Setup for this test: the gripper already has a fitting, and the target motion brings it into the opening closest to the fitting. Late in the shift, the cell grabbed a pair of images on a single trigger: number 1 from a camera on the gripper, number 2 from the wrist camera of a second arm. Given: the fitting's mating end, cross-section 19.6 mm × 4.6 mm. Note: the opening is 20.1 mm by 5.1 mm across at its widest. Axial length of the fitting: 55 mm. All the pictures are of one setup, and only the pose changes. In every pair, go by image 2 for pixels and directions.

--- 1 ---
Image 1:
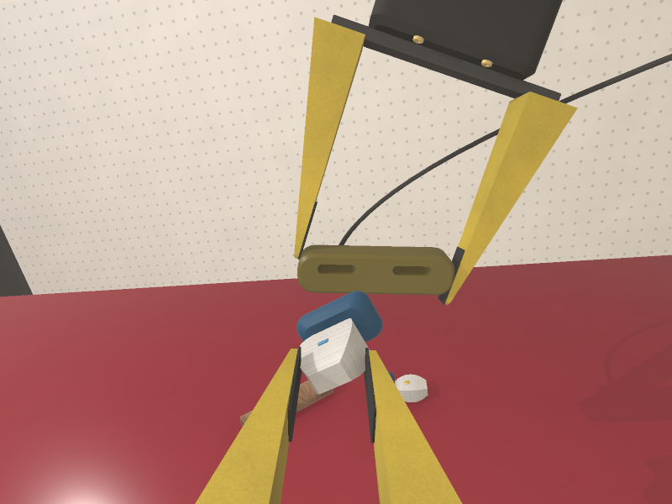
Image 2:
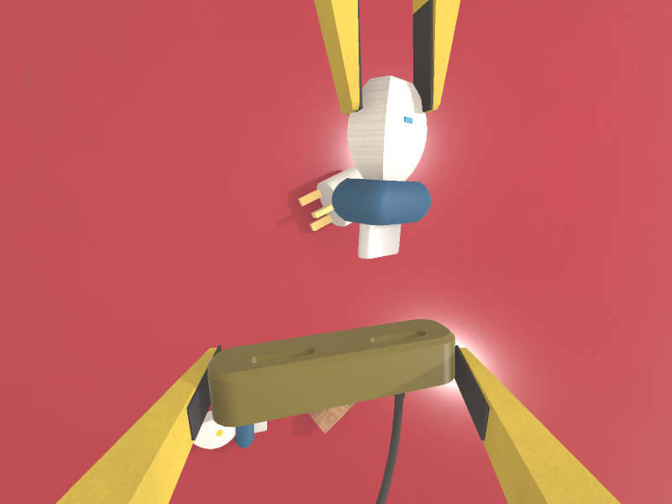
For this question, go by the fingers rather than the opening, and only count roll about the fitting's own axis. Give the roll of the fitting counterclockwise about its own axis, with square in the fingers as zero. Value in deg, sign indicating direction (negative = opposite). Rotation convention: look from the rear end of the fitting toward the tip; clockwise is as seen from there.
30

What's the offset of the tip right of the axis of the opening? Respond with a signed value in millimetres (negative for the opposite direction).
-5.8

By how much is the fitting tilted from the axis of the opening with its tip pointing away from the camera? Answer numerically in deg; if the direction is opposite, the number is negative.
0

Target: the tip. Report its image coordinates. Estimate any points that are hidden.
(378, 254)

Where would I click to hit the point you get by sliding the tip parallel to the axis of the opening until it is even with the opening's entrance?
(381, 329)

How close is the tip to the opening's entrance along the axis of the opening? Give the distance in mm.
26.8 mm

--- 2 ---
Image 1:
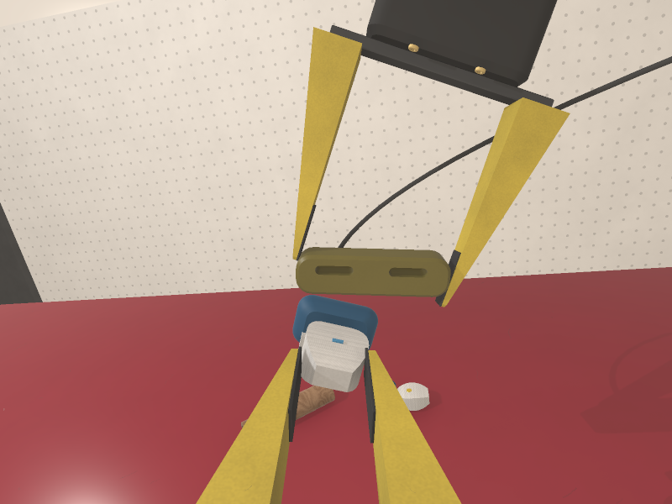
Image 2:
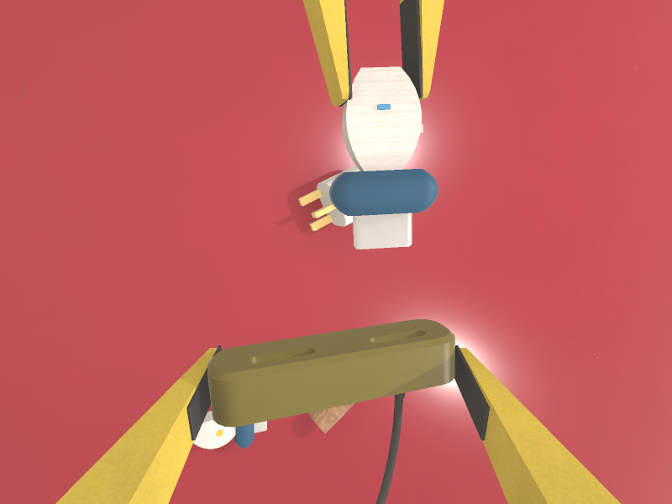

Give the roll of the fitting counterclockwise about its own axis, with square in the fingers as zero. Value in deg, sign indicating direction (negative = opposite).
-12

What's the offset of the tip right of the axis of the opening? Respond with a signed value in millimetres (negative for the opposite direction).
-4.4

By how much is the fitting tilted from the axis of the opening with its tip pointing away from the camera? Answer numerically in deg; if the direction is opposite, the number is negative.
0

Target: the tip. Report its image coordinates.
(383, 246)

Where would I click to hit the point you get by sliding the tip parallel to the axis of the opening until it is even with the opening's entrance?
(385, 330)

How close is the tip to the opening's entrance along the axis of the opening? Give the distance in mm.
29.6 mm
